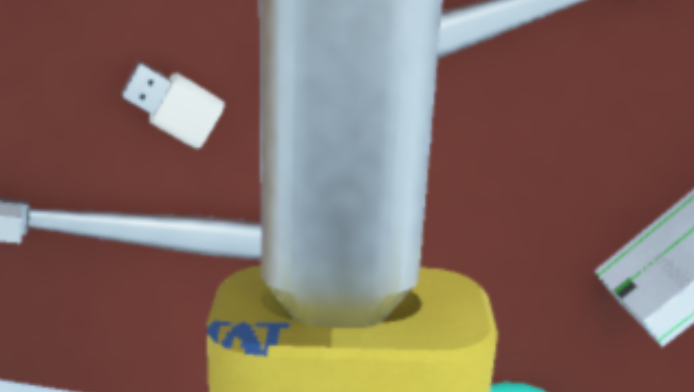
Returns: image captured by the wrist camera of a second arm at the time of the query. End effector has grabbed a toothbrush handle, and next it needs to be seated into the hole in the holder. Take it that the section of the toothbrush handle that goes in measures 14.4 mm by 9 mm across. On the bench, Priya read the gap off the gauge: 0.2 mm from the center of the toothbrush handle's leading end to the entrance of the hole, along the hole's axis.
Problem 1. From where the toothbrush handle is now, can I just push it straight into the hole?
No. Shift the toothbrush handle 4.0 mm farther from the camera. Then push it straight in.

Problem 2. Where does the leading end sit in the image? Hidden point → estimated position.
[337, 315]

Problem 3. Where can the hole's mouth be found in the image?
[341, 300]

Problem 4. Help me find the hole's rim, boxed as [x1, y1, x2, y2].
[262, 279, 421, 323]

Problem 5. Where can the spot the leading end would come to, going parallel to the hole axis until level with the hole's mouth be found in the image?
[337, 317]

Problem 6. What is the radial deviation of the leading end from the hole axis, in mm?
4.0 mm
